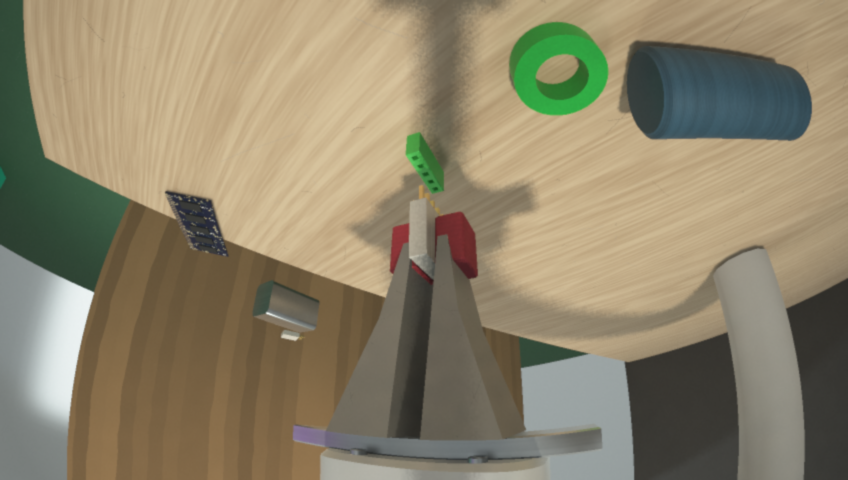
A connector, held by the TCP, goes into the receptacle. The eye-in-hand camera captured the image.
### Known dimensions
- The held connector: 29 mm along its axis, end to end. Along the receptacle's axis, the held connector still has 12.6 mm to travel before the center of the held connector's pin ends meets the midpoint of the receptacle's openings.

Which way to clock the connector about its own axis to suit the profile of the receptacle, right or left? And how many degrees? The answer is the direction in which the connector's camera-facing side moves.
0 degrees
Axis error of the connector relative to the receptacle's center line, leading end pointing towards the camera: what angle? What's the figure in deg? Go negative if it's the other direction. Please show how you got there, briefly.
If it were straight, the connector would be seen about 53° from end-on
It's seen about 54° from end-on
Its back end leans 54 - 53 = 1° farther from the camera, so its leading end points closer to the camera
=> 1
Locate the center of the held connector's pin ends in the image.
[432, 201]
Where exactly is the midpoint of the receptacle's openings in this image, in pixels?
[425, 174]
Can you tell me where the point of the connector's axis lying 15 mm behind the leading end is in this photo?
[433, 235]
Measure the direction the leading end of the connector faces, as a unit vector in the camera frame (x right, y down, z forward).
[-0.02, -0.87, 0.49]
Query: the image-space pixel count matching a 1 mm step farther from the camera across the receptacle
1.6
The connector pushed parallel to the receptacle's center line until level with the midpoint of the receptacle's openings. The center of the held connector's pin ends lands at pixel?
[432, 177]
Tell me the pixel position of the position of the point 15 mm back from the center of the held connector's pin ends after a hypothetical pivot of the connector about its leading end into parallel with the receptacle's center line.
[432, 235]
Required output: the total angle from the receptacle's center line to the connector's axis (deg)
1
